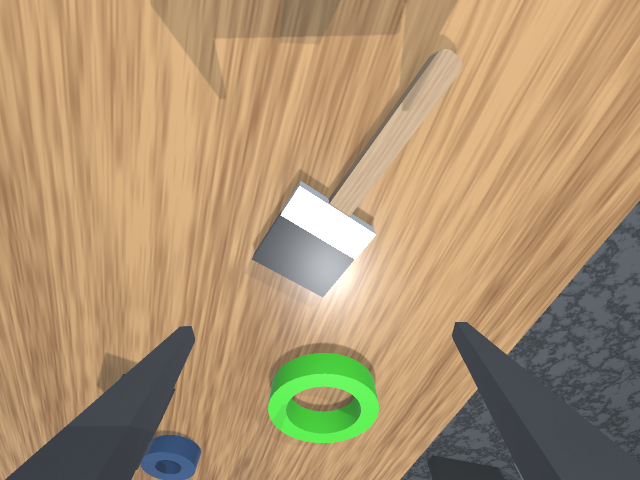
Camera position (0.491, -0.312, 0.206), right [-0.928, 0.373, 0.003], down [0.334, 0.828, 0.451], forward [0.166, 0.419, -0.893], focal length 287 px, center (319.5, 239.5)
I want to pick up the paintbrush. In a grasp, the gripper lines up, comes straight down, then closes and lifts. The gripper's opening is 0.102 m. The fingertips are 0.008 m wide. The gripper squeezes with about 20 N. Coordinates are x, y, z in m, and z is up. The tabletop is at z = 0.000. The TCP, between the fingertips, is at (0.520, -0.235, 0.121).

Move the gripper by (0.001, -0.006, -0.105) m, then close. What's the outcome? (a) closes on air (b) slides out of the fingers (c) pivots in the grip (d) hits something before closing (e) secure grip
a

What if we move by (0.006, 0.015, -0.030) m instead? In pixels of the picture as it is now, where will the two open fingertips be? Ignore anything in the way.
(222, 312) and (422, 309)
